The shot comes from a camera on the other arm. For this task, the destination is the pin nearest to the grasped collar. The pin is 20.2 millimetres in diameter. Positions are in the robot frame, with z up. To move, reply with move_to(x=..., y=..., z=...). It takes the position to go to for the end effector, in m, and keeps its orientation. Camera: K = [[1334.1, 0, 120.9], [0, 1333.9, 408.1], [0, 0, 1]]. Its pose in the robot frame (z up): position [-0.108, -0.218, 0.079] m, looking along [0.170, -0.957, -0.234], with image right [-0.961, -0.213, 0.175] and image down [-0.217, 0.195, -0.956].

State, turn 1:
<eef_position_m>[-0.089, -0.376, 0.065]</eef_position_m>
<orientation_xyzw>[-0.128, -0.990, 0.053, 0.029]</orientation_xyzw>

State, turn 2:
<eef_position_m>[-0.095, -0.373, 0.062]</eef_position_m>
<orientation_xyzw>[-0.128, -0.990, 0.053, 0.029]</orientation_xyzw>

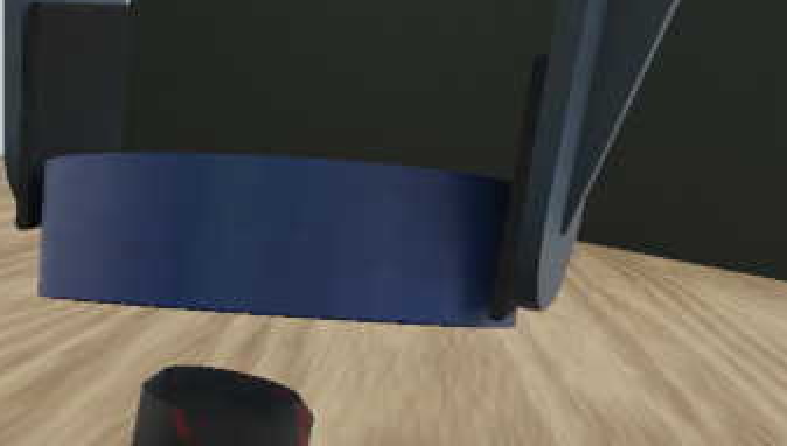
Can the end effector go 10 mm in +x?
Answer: move_to(x=-0.085, y=-0.373, z=0.062)
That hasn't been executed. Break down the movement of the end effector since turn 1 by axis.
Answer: [-0.006, 0.003, -0.003]
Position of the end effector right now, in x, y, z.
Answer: [-0.095, -0.373, 0.062]
